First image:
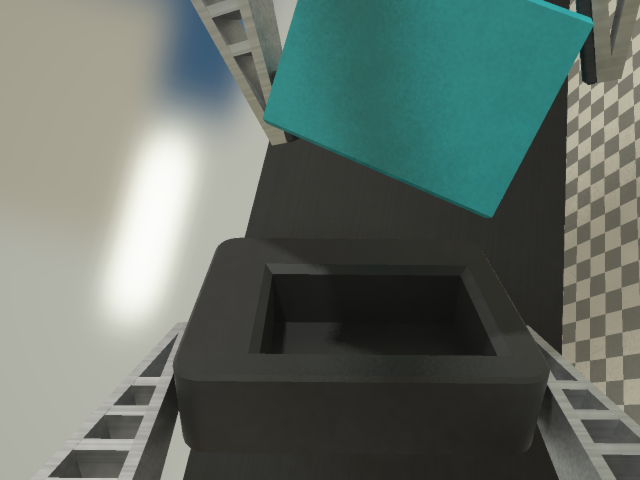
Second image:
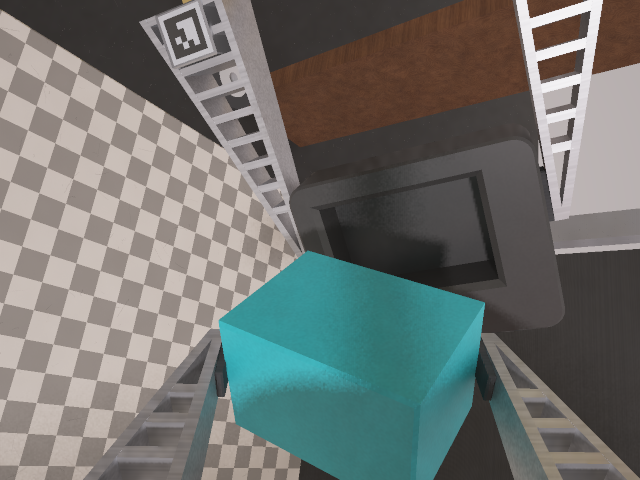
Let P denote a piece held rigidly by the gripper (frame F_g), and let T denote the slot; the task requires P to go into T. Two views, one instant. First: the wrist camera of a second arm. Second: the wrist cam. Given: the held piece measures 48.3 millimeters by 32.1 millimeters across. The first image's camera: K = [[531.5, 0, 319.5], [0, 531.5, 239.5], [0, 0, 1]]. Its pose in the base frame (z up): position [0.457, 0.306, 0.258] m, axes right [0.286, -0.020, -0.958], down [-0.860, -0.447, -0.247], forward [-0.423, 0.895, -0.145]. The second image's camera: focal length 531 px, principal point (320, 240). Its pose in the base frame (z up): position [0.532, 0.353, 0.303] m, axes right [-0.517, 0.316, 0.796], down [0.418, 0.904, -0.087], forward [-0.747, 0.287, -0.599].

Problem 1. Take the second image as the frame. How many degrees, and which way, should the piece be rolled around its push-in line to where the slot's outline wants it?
18° counterclockwise.

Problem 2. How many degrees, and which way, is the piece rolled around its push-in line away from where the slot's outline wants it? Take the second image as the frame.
18° clockwise.

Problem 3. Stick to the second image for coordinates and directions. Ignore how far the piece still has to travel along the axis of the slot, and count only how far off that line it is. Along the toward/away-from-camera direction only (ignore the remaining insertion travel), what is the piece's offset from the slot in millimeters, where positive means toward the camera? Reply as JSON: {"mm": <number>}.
{"mm": -8}

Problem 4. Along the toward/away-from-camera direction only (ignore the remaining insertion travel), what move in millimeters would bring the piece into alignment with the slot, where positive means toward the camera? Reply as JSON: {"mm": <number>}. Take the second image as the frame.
{"mm": 8}

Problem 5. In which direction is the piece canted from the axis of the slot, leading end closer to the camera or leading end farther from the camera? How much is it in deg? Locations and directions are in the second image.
closer, 10°

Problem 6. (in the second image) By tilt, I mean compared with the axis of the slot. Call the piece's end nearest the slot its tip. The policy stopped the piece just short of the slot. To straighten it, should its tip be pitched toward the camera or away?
Its tip should be pitched away from the camera.

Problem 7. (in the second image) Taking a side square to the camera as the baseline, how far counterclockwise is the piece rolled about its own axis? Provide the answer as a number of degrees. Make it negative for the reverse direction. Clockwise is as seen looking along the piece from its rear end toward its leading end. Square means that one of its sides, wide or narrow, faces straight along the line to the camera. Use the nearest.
29

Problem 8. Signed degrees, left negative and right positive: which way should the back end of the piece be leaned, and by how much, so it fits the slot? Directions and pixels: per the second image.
+15°

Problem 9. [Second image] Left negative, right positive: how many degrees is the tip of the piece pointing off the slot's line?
15°

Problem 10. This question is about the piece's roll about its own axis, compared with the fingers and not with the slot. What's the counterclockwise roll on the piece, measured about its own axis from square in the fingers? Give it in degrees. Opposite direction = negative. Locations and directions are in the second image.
4
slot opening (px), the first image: (372, 303)
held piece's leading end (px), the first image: (386, 155)
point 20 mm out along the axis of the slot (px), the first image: (377, 226)
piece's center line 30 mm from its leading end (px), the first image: (444, 15)
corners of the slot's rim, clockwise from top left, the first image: (272, 267), (461, 269), (499, 349), (258, 347)
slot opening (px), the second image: (405, 246)
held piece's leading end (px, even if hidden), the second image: (388, 324)
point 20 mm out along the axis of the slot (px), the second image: (396, 273)
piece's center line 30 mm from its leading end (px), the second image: (327, 397)
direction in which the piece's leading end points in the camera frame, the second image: [0.55, -0.42, 0.72]
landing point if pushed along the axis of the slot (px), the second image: (405, 269)
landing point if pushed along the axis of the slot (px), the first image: (377, 286)

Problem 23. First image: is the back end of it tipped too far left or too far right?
right

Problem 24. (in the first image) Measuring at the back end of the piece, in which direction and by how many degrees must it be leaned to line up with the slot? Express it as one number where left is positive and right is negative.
+18°
